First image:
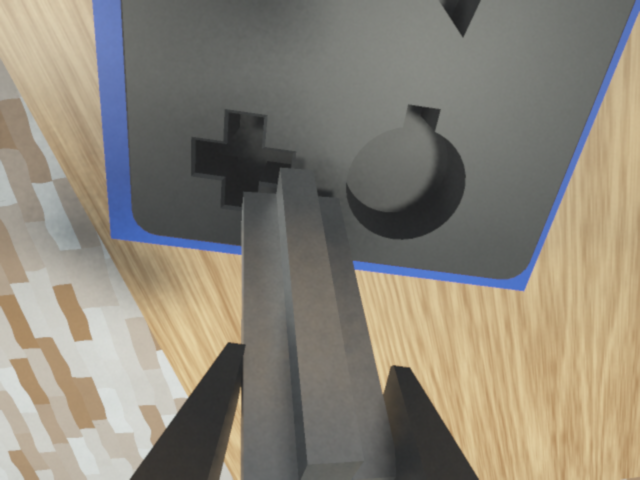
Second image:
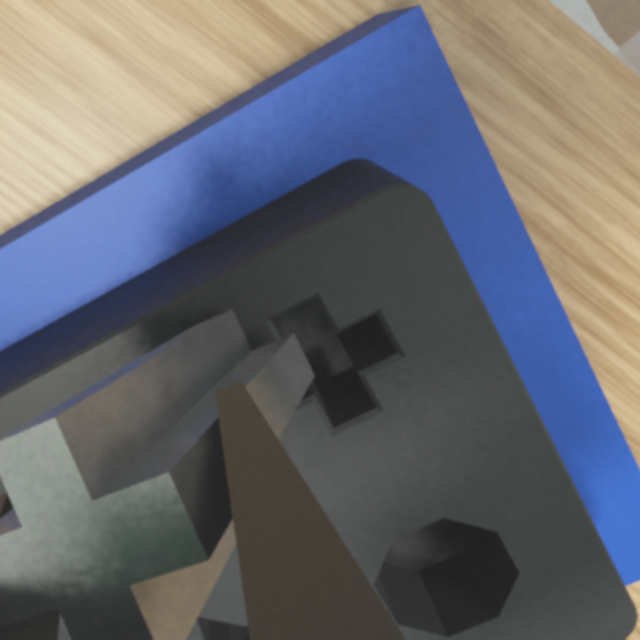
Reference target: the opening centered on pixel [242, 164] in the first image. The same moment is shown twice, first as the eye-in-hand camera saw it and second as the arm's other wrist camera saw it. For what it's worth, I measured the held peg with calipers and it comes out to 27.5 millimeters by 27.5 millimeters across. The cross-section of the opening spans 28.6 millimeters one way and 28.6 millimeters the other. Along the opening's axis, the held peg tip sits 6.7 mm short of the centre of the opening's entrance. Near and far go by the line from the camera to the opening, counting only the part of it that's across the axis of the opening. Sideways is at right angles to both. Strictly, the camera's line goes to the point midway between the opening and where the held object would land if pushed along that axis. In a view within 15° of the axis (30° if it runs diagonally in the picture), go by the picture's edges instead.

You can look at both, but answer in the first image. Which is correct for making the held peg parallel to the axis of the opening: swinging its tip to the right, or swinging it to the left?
Right
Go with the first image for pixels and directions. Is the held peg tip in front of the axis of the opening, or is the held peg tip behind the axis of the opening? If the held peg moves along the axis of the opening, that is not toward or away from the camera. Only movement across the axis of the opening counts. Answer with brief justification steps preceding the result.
The first image: tip at (290, 206), opening at (242, 164)
The second image: tip at (241, 380), opening at (325, 366)
Let g be the gap along the axis, d the offset away from the first image's camera, and s the offset to the right in the first image
s ≈ 17.1 mm
In the first image it looks 3.9 mm out along the axis: 0.34 g + 0.92 d - 0.17 s = 3.9
In the second image it looks -3.7 mm out along the axis: 0.45 g - 0.89 d - 0.13 s = -3.7
Solving: g = 6.6 mm, d = 5.0 mm
Final answer: Behind
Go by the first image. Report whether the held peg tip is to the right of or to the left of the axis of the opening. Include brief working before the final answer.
Tip at (290, 206), opening at (242, 164)
Gap along the axis ≈ 6.7 mm
Pushed straight in, it lands at (291, 198)
Its miss has a component of 57.5 px to the right
Scale that way ≈ 3.35 px/mm
Offset = 57.5 / 3.35 = 17.2 mm
Final answer: Right
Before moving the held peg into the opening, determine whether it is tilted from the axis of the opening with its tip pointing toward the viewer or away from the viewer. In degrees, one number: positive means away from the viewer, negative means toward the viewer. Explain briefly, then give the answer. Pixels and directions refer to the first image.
Tip at (290, 206)
50 mm back along its center line: (306, 359)
If it were straight, that would be at (271, 305)
The difference has a component of 51.3 px away from the viewer
At about 3.95 px/mm, that's 51.3 / 3.95 = 13.0 mm
Its back end leans asin(13.0 / 50) = 15° that way, so its tip points toward the viewer
Final answer: -15
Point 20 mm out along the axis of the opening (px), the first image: (229, 187)
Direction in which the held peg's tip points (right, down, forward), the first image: [-0.12, -0.72, 0.69]
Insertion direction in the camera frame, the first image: [0.01, -0.45, 0.89]
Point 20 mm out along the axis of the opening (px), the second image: (346, 412)
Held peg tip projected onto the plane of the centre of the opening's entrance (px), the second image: (239, 366)
